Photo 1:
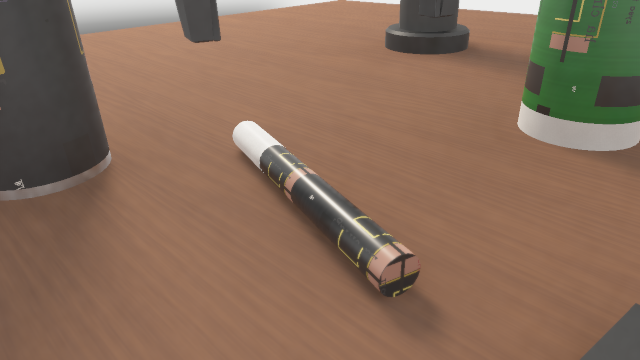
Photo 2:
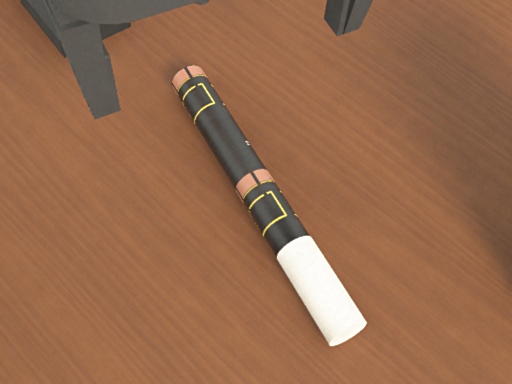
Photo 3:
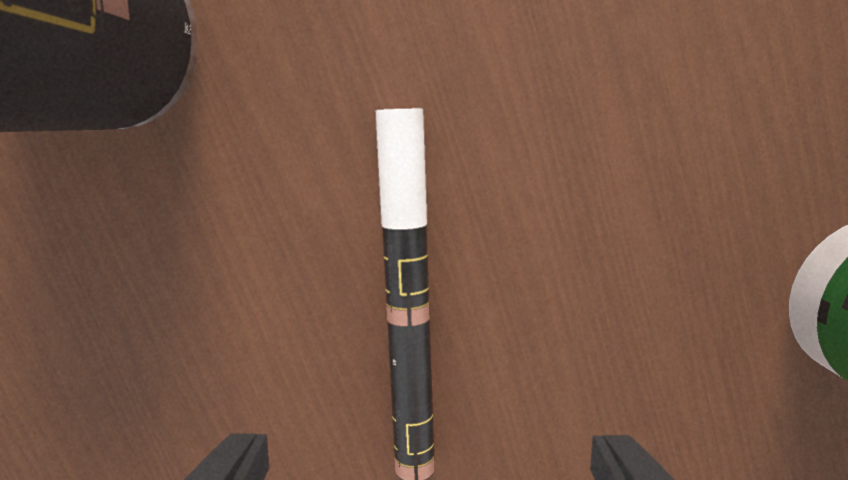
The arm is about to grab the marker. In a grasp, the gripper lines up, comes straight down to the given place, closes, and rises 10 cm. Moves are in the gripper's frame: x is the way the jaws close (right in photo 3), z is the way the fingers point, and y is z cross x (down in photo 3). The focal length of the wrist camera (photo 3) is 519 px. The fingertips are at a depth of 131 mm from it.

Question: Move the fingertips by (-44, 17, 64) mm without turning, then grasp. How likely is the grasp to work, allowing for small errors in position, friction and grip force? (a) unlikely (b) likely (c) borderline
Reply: a

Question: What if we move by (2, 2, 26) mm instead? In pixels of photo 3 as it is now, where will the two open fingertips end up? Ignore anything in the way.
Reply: (300, 404) and (569, 405)
